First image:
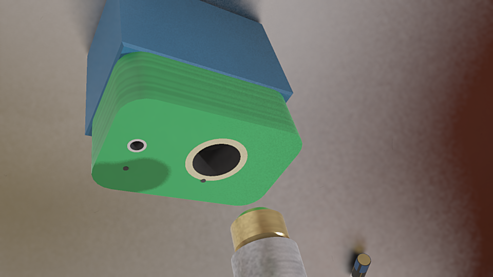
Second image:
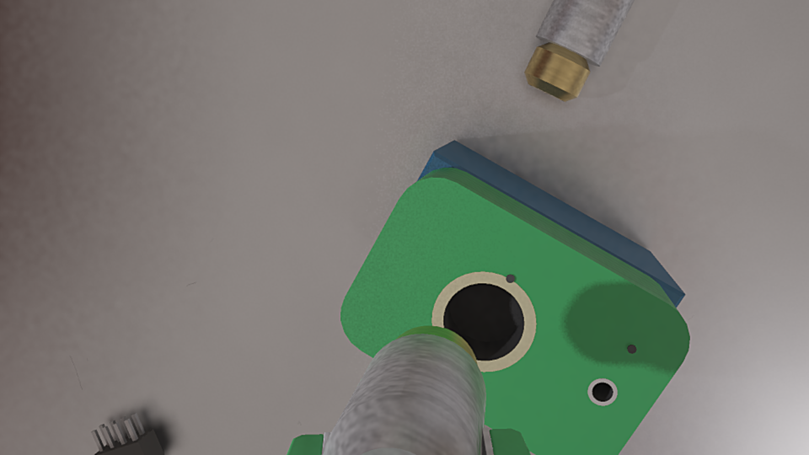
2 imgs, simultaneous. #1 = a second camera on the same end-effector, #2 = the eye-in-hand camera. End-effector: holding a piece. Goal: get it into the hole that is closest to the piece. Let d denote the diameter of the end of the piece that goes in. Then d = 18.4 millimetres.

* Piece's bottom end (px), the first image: (255,217)
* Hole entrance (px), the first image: (216,160)
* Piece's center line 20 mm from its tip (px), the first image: (268,272)
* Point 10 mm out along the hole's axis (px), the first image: (221,180)
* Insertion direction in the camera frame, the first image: [-0.22, -0.71, 0.67]
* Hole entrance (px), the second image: (483,322)
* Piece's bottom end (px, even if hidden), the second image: (432,366)
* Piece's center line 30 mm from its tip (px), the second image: (412,432)
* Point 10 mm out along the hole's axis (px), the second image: (480,335)
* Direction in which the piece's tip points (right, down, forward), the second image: [0.14, -0.15, 0.98]
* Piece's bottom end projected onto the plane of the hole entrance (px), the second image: (447,323)
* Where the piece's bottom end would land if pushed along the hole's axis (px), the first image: (237,155)

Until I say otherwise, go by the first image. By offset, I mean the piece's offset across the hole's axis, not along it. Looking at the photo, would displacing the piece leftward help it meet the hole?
Yes

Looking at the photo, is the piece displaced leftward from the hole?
No

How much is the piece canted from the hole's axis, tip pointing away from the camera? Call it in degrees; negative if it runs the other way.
-1

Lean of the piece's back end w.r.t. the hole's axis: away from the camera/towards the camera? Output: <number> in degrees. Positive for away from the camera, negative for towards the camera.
1

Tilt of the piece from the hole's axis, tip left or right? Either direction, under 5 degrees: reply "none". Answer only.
none

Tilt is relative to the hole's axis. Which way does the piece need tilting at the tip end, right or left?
Left
